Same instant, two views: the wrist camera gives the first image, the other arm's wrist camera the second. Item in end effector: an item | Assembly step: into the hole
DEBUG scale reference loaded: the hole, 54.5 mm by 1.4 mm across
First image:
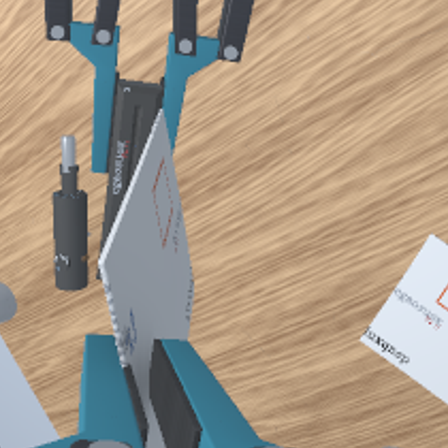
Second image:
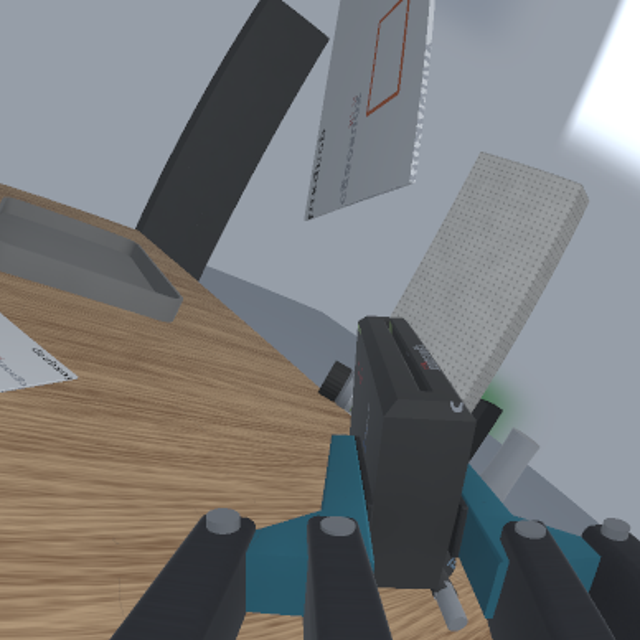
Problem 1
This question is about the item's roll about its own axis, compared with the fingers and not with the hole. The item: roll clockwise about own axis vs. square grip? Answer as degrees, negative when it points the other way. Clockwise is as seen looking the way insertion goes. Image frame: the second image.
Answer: -18
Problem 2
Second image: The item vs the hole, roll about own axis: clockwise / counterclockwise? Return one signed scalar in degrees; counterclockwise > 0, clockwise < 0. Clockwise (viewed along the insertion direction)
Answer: 18
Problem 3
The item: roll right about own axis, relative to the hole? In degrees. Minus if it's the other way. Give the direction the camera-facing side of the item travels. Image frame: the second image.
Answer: 18
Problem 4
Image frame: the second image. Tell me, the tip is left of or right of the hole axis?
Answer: left
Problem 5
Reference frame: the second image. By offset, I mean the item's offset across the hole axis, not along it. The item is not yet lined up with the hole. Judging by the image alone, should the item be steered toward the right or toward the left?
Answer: Toward the right
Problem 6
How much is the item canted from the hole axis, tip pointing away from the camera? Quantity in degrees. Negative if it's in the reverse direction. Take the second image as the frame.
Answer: -11
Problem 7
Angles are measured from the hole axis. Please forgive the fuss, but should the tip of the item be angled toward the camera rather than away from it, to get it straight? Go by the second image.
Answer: No
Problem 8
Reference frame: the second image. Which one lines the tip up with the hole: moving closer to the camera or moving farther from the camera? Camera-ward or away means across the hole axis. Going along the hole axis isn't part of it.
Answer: farther
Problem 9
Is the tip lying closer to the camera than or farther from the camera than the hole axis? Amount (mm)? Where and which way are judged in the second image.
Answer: closer, 6.3 mm
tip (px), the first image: (179, 203)
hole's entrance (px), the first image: (128, 191)
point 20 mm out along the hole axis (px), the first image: (128, 207)
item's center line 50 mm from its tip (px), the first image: (160, 296)
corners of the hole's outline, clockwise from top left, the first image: (135, 110), (140, 110), (120, 269), (116, 268)
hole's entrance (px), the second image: (401, 345)
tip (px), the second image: (344, 206)
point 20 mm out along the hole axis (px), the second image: (409, 251)
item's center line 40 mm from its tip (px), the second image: (370, 30)
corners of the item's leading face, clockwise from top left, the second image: (305, 220), (404, 183), (410, 185), (308, 220)
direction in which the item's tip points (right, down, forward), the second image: [-0.16, 0.97, 0.20]
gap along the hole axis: 28.1 mm
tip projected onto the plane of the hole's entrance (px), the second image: (338, 348)
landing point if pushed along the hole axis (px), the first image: (172, 182)
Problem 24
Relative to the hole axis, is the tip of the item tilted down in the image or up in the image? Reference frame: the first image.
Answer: up
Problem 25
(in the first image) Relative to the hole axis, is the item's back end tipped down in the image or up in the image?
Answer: down
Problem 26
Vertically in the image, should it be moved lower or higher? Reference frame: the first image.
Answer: Lower
